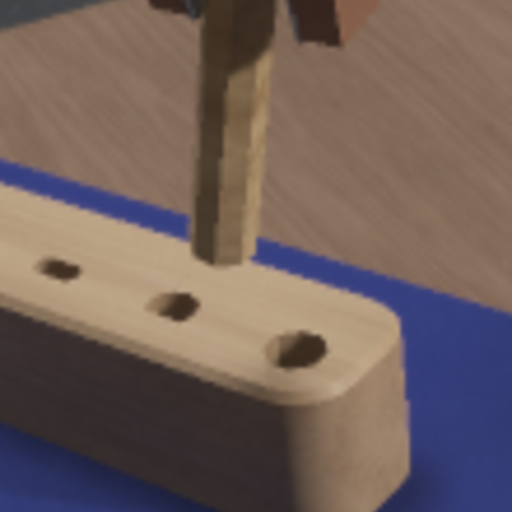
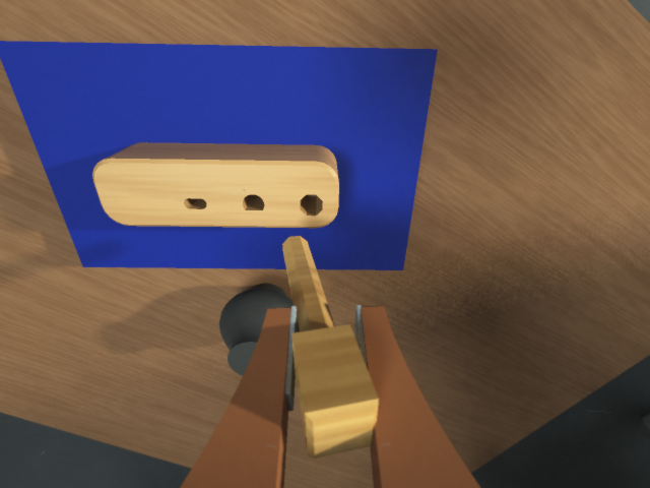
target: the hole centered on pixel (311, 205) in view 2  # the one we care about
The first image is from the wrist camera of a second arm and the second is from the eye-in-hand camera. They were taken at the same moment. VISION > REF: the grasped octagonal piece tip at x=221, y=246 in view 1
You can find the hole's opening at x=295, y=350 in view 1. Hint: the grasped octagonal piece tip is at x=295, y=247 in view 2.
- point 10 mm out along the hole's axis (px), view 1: x=288, y=283
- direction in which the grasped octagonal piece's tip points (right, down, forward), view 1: [-0.03, 0.79, 0.61]
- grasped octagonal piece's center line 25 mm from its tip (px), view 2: x=308, y=297
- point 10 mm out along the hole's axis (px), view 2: x=310, y=217
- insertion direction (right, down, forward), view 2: [-0.01, -0.49, 0.87]
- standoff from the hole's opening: 17.6 mm
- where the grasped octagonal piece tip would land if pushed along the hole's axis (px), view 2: x=298, y=221
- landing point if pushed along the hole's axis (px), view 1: x=237, y=366

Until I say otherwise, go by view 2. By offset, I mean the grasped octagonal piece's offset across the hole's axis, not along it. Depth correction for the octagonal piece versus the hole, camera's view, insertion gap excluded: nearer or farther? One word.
nearer

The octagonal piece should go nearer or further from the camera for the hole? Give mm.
Nearer, 6.7 mm.

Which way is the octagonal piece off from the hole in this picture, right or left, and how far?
Left, 3.7 mm

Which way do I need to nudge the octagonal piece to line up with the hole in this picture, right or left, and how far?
Right, 3.7 mm

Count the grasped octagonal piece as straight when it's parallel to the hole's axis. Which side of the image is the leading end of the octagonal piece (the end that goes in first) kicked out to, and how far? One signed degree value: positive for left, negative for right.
11°

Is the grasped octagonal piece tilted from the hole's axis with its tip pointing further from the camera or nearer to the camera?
further
